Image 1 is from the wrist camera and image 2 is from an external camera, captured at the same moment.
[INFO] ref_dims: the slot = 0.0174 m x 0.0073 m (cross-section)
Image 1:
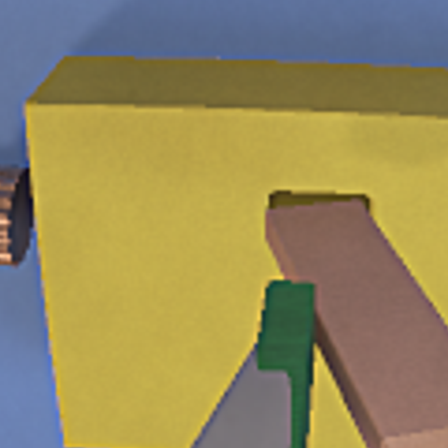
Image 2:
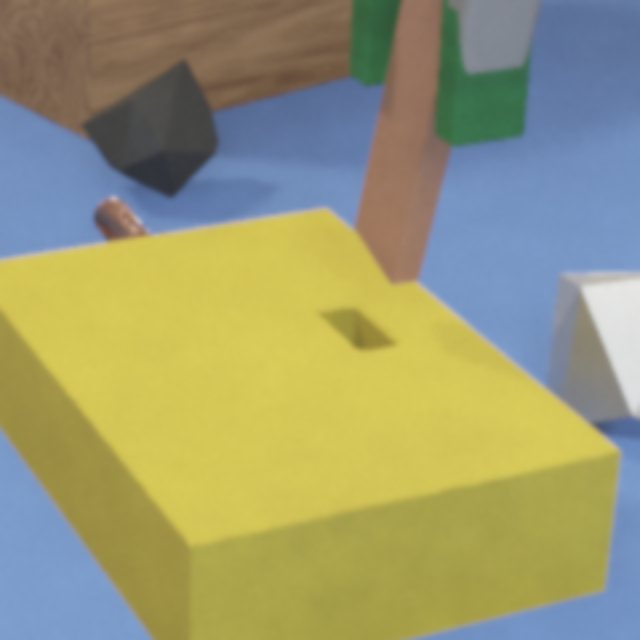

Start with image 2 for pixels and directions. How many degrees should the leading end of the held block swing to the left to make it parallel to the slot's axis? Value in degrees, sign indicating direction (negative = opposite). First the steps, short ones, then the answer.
Leading end at [385, 257]
30 mm back along its center line: [418, 113]
If it were straight, that would be at [393, 86]
The difference has a component of 25.8 px to the right
At about 6.22 px/mm, that's 25.8 / 6.22 = 4.1 mm
Its tail end leans asin(4.1 / 30) = 8° that way, so its leading end points to the left
=> -8
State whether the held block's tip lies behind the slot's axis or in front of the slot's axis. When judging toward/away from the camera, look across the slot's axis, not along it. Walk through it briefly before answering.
Image 2: leading end at [385, 257], slot at [357, 326]
Image 1: leading end at [312, 217], slot at [319, 213]
Let g be the gap along the axis, d the offset away from image 2's camera, and s the offset to the right in image 2
s ≈ 4.1 mm
In image 2 it looks 11.8 mm out along the axis: 0.9 g + 0.43 d = 11.8
In image 1 it looks -1.0 mm across the axis (right is positive): -0.91 d + 0.41 s = -1.0
Solving: g = 11.7 mm, d = 2.9 mm
=> behind
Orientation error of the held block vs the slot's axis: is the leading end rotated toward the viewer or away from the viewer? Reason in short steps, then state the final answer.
If it were straight, the held block would be seen about 66° from end-on
It's seen about 51° from end-on
Its tail end leans 66 - 51 = 15° toward the viewer, so its leading end points away from the viewer
=> away
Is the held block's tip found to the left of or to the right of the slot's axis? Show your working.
Leading end at [385, 257], slot at [357, 326]
Gap along the axis ≈ 11.7 mm
Pushed straight in, it lands at [382, 319]
Its miss has a component of 23.9 px to the right
Scale that way ≈ 5.81 px/mm
Offset = 23.9 / 5.81 = 4.1 mm
=> right
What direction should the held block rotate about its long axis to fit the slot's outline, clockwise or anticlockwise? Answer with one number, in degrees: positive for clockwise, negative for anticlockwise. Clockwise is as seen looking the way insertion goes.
0
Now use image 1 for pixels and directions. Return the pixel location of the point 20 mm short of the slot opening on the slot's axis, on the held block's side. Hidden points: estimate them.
[313, 272]
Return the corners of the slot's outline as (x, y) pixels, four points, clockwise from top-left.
[267, 192], [371, 196], [369, 235], [267, 230]
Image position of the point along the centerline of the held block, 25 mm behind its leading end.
[359, 298]
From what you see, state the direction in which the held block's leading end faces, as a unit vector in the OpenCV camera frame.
[-0.31, -0.47, 0.83]
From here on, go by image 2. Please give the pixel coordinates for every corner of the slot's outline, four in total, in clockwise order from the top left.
[316, 309], [354, 302], [400, 343], [361, 350]
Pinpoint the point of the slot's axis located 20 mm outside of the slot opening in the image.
[362, 217]
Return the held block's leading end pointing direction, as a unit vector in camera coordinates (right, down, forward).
[-0.15, 0.66, 0.73]
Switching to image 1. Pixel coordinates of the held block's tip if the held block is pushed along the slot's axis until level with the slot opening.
[315, 186]
